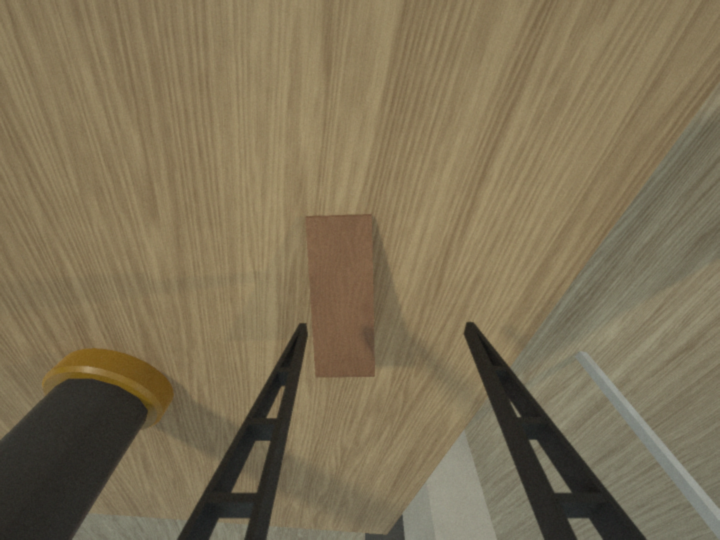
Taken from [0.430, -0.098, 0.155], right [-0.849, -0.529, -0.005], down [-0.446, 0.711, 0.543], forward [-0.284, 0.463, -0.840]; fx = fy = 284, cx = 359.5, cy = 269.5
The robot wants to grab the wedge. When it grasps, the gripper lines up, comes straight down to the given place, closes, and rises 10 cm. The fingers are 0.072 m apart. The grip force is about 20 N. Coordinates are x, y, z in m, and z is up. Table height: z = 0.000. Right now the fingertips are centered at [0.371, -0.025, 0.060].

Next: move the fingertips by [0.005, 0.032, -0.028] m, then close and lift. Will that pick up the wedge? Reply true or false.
false

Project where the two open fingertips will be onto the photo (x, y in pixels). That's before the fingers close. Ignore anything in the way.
[282, 325] and [404, 324]

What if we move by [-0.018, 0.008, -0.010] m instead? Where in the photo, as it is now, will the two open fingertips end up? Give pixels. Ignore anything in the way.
[335, 337] and [474, 336]

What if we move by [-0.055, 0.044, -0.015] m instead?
[358, 388] and [473, 388]

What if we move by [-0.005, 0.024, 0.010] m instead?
[291, 379] and [443, 378]

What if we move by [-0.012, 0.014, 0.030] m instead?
[306, 414] and [485, 413]

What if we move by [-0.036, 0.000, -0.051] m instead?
[369, 293] and [481, 292]

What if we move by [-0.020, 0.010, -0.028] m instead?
[339, 318] and [464, 317]
